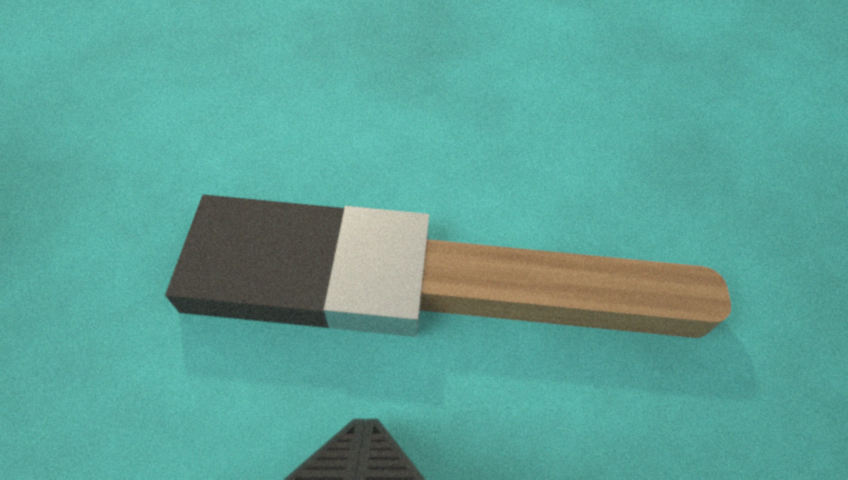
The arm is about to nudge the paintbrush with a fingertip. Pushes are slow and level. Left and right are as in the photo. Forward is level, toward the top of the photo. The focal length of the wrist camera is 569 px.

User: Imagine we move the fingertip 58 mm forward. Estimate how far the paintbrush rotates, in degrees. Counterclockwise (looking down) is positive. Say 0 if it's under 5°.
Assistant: -20
